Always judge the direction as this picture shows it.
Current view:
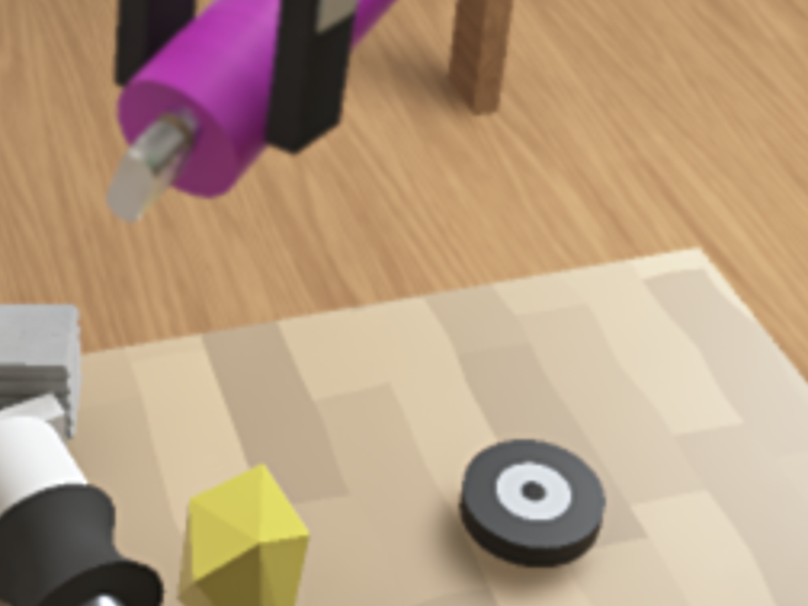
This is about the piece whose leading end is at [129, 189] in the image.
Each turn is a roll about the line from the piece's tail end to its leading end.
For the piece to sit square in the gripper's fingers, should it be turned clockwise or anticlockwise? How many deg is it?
Anticlockwise, 25°
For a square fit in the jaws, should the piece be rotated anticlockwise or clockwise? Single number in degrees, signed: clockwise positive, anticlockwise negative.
-25
